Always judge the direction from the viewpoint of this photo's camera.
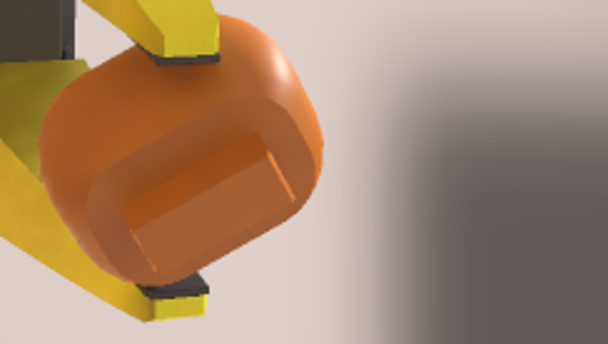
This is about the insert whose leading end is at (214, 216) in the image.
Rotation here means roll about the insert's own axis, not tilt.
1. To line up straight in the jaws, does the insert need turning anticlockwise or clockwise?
Clockwise
